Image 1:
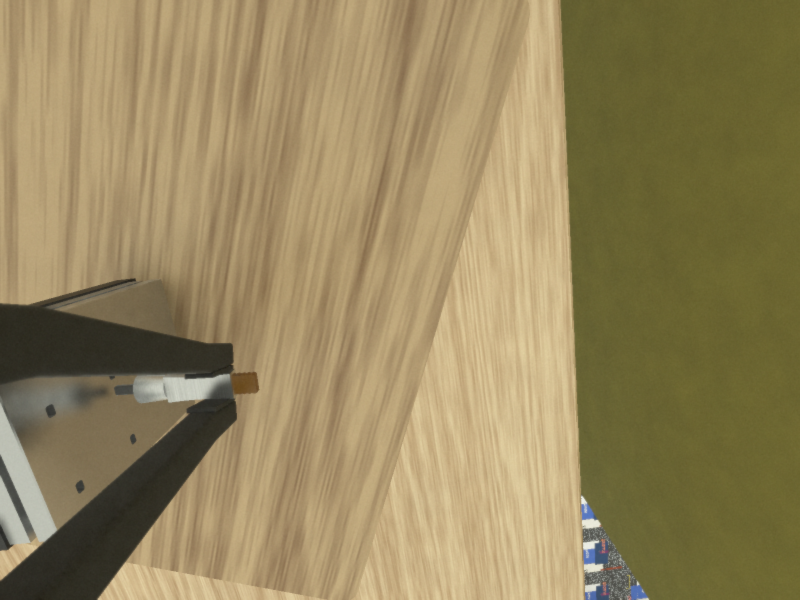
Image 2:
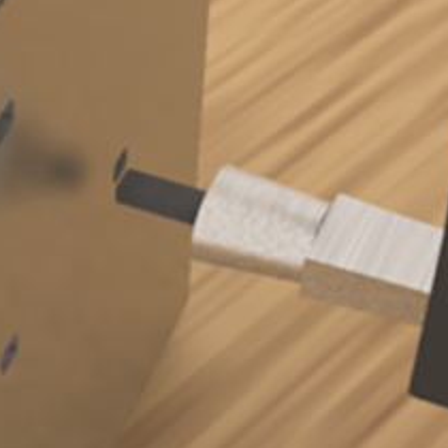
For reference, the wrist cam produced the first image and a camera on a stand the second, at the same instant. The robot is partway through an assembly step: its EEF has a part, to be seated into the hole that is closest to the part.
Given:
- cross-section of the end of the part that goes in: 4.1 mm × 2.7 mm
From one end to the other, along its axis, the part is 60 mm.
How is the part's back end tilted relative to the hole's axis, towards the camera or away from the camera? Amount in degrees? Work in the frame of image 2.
2° towards

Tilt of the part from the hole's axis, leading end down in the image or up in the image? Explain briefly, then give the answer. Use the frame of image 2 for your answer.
Leading end at [122, 185]
30 mm back along its center line: [385, 264]
If it were straight, that would be at [389, 254]
The difference has a component of 10.4 px down in the image
At about 9.51 px/mm, that's 10.4 / 9.51 = 1.1 mm
Its back end leans asin(1.1 / 30) = 2° that way, so its leading end points up in the image
So: Up

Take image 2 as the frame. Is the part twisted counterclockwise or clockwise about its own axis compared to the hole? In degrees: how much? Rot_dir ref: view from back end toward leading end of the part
1° clockwise

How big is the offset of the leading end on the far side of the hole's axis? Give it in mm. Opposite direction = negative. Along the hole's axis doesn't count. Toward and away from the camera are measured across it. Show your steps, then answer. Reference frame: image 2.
Image 2: leading end at [122, 185], hole at [120, 164]
Image 1: leading end at [117, 390], hole at [111, 374]
Let g be the gap along the axis, d the offset away from image 2's camera, and s the offset downward in image 2
s ≈ 2.1 mm
In image 2 it looks 0.7 mm out along the axis: 0.97 g + 0.25 d = 0.7
In image 1 it looks 6.9 mm across the axis (down is positive): -0.94 d + 0.34 s = 6.9
Solving: g = 2.4 mm, d = -6.6 mm
So: -6.6
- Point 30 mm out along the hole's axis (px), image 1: [179, 367]
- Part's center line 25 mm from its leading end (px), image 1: [174, 386]
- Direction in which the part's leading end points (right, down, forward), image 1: [-1.00, 0.06, 0.00]
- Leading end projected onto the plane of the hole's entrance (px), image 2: [100, 179]
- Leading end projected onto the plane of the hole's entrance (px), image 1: [111, 390]

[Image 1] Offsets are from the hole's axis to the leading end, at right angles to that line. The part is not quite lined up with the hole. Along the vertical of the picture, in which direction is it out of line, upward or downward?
Downward

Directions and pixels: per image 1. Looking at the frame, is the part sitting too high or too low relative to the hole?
Too low
